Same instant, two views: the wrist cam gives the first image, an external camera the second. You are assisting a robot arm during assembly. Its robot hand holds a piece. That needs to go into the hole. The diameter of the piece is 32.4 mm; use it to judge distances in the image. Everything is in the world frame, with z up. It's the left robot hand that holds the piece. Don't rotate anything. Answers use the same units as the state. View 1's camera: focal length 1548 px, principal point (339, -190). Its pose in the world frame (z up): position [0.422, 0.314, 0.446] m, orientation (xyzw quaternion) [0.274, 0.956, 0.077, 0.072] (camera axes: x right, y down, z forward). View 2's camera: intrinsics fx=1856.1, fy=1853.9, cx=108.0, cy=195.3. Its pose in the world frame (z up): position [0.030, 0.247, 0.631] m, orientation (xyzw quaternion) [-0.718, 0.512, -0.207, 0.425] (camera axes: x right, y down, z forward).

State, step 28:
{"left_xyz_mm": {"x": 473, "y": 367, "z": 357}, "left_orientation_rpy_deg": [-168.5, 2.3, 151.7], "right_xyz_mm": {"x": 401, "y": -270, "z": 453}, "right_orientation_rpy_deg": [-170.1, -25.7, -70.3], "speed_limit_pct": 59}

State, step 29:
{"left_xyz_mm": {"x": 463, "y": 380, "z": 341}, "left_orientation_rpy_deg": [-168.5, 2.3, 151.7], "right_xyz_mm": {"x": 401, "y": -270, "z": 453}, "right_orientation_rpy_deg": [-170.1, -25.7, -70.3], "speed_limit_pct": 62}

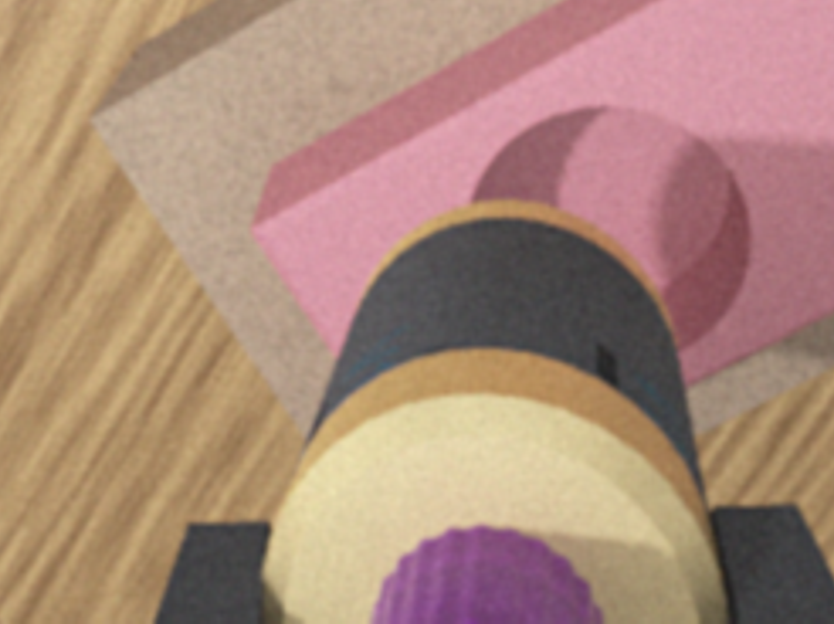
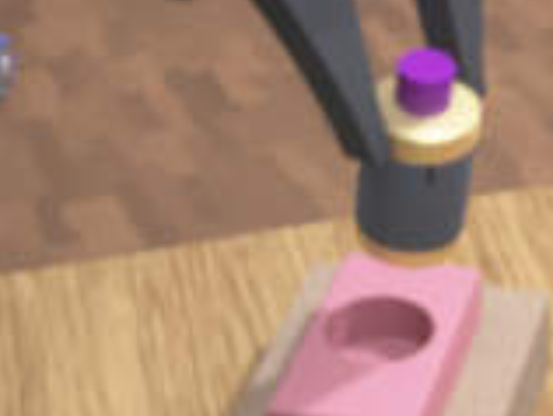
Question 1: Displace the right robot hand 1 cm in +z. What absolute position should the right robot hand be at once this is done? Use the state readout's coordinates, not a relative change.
{"x": 401, "y": -270, "z": 463}
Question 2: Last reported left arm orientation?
[-168.5, 2.3, 151.7]
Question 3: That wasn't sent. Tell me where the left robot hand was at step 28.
{"x": 473, "y": 367, "z": 357}
